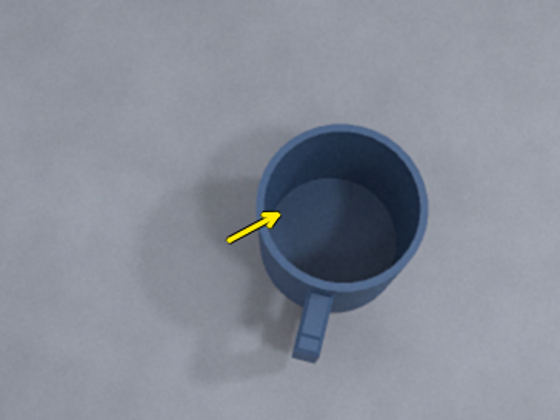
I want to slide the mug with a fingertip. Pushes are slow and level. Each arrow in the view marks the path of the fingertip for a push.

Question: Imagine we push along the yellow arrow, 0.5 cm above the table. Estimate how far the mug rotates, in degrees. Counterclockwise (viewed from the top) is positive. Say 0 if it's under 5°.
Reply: -21
